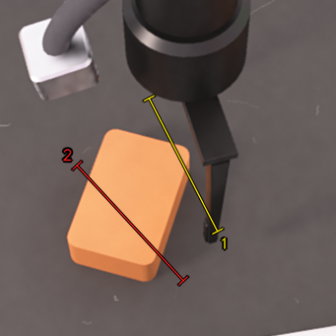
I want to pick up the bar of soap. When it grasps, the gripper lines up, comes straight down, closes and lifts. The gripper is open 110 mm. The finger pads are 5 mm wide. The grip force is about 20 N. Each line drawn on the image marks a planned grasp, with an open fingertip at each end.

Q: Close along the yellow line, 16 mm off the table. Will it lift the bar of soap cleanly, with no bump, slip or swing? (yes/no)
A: no
